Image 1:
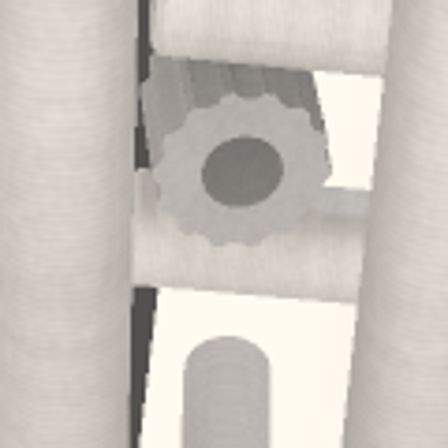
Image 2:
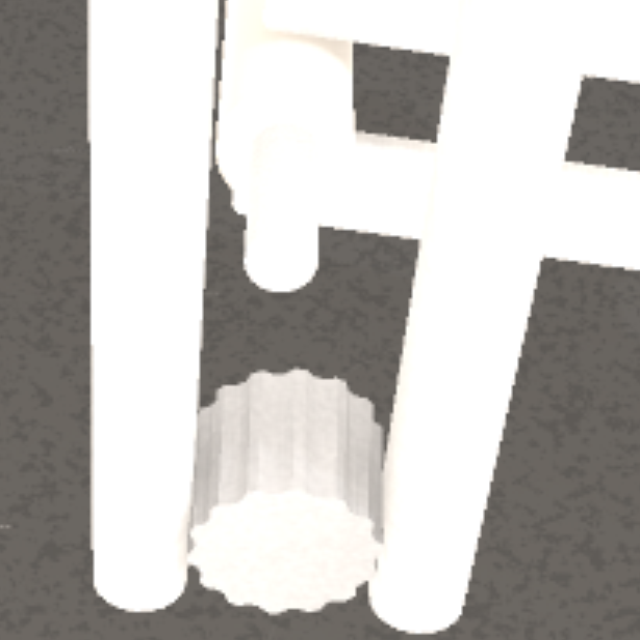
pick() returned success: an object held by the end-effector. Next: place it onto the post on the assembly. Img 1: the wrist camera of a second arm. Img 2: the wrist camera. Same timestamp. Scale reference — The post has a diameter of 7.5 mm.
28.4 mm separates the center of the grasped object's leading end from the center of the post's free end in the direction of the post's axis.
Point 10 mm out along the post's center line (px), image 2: (279, 321)
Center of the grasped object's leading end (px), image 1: (242, 172)
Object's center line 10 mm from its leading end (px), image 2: (285, 519)
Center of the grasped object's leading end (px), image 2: (287, 435)
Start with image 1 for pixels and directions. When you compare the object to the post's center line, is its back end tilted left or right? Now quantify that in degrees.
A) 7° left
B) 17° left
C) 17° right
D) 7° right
A
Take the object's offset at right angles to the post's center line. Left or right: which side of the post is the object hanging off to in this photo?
right
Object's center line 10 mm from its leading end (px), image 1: (230, 111)
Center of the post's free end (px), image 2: (281, 261)
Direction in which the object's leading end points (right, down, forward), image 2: [0.06, -0.83, 0.55]
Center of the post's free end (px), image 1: (227, 371)
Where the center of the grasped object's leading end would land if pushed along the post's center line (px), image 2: (292, 254)
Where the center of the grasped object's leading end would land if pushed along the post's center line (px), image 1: (239, 362)
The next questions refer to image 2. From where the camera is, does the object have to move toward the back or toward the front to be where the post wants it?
back
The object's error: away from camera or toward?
Toward the camera.
